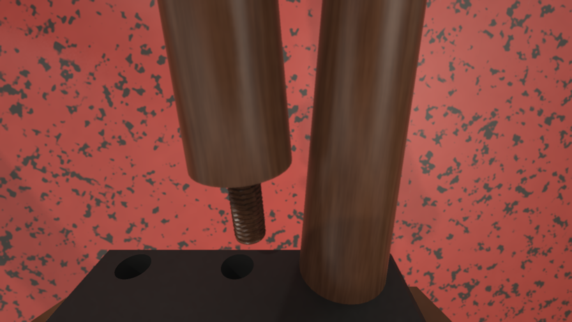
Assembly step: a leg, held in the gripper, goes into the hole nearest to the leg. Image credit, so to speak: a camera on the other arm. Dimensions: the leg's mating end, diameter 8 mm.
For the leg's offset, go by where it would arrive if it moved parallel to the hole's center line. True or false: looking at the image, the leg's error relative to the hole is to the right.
True
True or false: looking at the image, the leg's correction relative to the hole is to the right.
False
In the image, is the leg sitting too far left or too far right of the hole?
Right
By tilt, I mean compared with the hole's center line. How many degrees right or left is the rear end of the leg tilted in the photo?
3° left.
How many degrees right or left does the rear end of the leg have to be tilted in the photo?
3° right.
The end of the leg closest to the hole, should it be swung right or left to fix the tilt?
It should be swung left.
